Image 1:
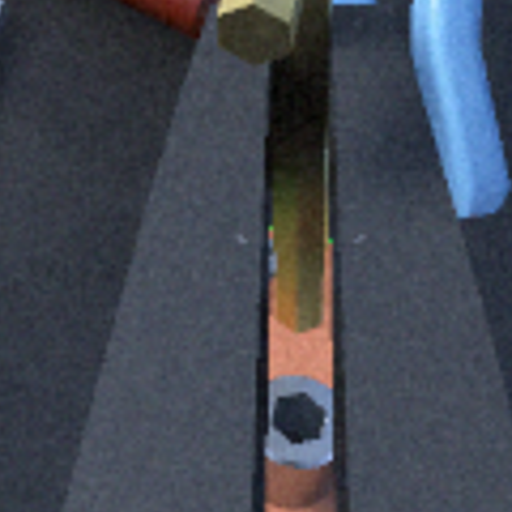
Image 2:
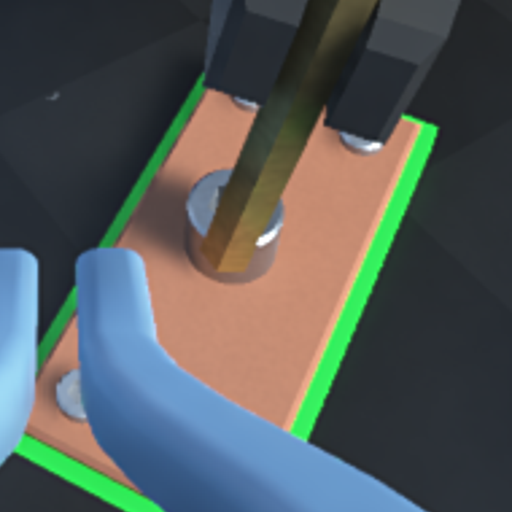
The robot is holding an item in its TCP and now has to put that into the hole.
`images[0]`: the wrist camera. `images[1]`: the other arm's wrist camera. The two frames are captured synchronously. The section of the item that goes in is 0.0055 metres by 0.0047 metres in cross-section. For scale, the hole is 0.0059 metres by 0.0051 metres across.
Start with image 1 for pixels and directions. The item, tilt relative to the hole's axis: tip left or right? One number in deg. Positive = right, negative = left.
8

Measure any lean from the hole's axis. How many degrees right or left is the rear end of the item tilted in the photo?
8° left.

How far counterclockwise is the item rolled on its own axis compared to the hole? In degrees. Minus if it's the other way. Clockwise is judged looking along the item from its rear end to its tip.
2

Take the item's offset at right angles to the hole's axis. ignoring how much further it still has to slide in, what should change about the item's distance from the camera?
make it closer

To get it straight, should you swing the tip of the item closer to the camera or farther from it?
closer

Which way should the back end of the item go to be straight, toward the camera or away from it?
Away from the camera, by 2°.
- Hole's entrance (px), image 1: [298, 417]
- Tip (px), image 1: [300, 313]
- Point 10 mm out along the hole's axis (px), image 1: [314, 355]
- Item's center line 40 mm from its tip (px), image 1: [301, 12]
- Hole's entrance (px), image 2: [236, 205]
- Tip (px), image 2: [226, 251]
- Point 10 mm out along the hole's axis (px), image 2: [244, 148]
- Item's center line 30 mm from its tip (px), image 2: [312, 60]
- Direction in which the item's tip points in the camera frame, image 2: [-0.10, 0.64, 0.76]
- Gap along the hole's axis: 4.6 mm
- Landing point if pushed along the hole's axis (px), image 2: [222, 276]
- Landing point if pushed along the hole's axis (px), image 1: [294, 341]
